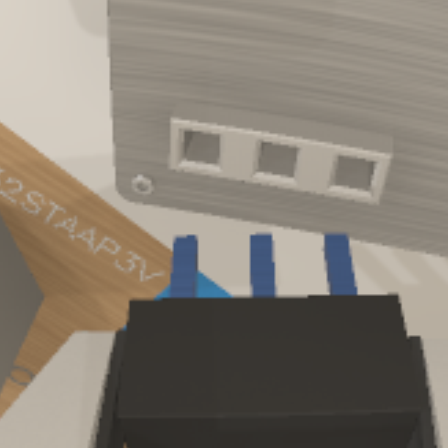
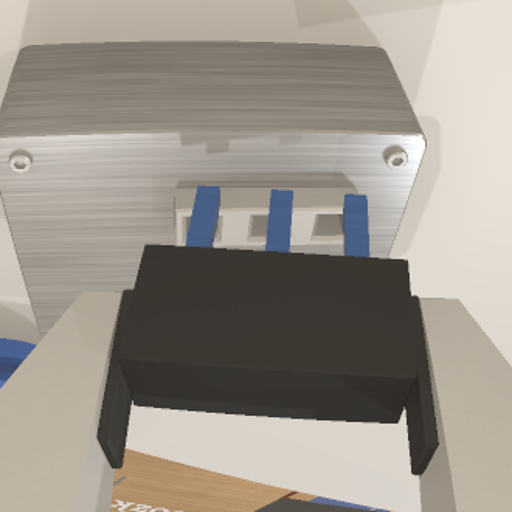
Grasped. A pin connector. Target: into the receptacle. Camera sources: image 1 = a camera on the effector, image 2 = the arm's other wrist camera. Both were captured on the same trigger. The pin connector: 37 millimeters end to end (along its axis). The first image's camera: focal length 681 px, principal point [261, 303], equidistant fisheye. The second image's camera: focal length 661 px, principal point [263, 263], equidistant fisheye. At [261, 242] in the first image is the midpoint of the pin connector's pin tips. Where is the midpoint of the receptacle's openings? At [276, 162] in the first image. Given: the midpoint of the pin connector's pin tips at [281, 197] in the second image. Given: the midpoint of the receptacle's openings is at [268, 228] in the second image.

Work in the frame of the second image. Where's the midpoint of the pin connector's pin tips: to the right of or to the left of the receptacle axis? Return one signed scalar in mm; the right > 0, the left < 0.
3.2

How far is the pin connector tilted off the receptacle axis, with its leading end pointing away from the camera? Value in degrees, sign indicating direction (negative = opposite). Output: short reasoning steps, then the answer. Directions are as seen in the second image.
If it were straight, the pin connector would be seen about 45° from end-on
It's seen about 44° from end-on
Its back end leans 45 - 44 = 1° nearer to the camera, so its leading end points further from the camera
Answer: 1

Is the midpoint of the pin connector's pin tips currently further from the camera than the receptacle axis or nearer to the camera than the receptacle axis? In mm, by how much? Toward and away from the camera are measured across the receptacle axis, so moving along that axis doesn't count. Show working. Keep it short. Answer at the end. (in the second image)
The second image: leading end at [281, 197], receptacle at [268, 228]
The first image: leading end at [261, 242], receptacle at [276, 162]
Let g be the gap along the axis, d the offset away from the second image's camera, and s the offset to the right in the second image
s ≈ 3.2 mm
In the second image it looks -4.7 mm out along the axis: 0.74 g + 0.67 d - 0.01 s = -4.7
In the first image it looks 13.1 mm out along the axis: 0.6 g - 0.77 d + 0.23 s = 13.1
Solving: g = 4.8 mm, d = -12.3 mm
Answer: nearer, 12.3 mm

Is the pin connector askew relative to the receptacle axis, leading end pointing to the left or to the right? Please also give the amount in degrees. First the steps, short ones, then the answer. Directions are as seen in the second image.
Leading end at [281, 197]
30 mm back along its center line: [269, 352]
If it were straight, that would be at [309, 353]
The difference has a component of 39.6 px to the left
At about 7.41 px/mm, that's 39.6 / 7.41 = 5.3 mm
Its back end leans asin(5.3 / 30) = 10° that way, so its leading end points to the right
Answer: right, 10 deg

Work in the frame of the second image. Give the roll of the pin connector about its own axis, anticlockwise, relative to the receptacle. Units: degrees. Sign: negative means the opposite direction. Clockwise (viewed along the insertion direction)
5

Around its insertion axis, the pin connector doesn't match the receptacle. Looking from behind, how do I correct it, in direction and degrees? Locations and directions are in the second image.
Clockwise by 5°

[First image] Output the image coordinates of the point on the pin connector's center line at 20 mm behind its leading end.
[265, 339]

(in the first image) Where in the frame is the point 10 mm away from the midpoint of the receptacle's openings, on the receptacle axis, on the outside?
[267, 203]

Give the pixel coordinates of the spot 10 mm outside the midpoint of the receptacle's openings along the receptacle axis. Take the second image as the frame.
[274, 270]

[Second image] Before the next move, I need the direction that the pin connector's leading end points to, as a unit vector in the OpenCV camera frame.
[0.08, -0.76, 0.65]

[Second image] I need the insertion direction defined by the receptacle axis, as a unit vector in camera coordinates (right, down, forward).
[-0.11, -0.76, 0.64]

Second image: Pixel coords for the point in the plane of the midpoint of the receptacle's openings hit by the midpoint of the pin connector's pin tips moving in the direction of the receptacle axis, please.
[278, 177]

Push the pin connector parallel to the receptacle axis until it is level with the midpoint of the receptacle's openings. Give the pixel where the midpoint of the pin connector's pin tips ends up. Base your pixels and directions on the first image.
[265, 222]

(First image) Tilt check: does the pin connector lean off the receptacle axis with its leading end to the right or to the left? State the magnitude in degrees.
left, 10 deg

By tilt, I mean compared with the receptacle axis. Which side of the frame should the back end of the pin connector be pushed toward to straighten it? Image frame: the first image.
Left
